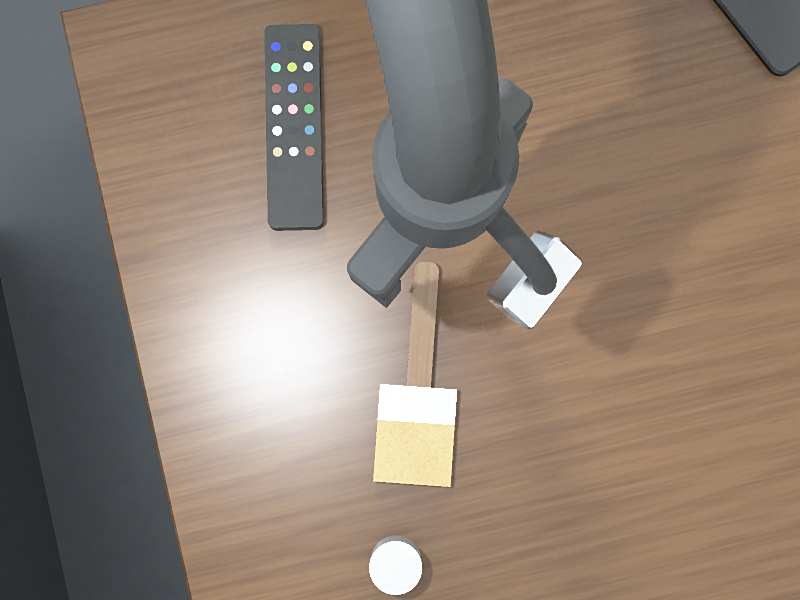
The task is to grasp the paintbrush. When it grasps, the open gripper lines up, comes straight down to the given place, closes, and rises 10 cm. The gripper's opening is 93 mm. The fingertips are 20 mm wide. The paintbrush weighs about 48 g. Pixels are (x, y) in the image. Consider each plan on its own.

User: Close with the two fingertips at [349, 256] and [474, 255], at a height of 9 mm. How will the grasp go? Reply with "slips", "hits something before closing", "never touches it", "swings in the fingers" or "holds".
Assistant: slips

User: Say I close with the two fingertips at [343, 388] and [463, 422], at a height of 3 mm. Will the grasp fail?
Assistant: No

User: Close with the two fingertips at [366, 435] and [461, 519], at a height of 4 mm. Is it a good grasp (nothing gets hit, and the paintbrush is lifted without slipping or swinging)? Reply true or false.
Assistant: false

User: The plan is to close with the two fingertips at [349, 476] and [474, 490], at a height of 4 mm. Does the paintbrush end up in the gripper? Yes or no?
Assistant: Yes

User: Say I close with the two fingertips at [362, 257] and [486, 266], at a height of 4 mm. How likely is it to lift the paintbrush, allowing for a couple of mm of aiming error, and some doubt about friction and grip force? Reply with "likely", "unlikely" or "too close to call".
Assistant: likely

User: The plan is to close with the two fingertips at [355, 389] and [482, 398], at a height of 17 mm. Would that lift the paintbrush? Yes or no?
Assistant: No
